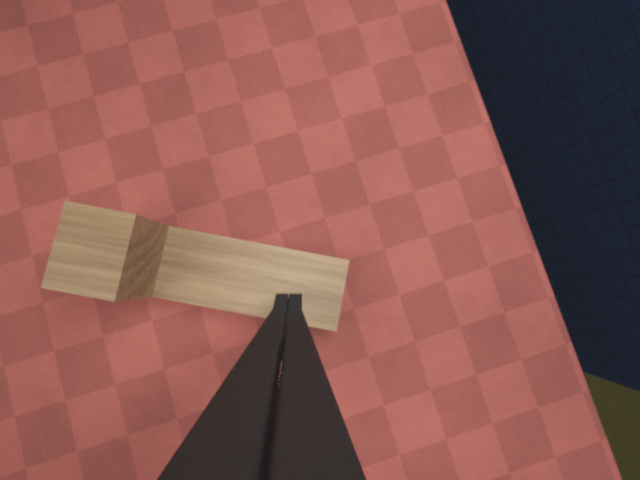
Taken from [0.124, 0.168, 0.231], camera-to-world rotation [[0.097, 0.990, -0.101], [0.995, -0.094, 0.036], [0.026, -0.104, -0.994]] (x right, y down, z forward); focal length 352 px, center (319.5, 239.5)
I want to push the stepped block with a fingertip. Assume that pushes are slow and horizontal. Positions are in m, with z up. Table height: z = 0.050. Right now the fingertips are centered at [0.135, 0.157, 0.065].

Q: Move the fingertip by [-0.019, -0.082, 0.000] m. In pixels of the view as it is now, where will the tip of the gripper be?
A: [106, 280]

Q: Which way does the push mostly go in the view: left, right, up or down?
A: left

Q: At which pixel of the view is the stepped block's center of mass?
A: [182, 265]

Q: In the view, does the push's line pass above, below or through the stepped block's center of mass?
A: Below it

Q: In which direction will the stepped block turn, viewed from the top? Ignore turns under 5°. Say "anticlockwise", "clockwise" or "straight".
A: clockwise

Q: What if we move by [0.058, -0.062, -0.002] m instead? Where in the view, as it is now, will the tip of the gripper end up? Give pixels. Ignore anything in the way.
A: [162, 447]

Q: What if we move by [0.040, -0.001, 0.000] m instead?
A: [294, 391]

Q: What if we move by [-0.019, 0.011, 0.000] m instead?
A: [309, 260]
